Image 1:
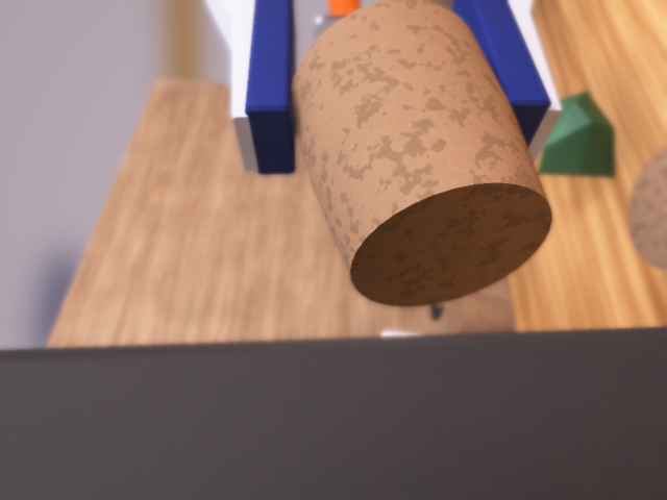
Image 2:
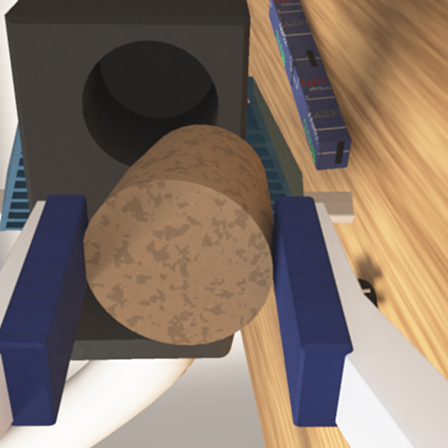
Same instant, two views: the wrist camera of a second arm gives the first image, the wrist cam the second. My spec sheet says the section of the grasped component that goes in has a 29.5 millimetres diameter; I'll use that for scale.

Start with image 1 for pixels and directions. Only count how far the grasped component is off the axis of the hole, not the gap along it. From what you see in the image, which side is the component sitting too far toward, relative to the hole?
The right
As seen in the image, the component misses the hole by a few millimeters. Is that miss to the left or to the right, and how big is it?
To the right, 13.0 mm
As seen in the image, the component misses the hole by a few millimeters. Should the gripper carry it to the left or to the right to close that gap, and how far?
To the left, 13.0 mm
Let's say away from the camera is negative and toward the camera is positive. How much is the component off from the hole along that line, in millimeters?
+6.1 mm
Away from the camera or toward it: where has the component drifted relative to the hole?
Toward it
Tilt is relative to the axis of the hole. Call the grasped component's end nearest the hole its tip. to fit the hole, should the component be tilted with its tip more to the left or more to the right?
left
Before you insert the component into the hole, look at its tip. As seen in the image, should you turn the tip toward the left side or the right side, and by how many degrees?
The left side, 8 degrees
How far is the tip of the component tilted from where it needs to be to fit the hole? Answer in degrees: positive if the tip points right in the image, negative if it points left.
+8°
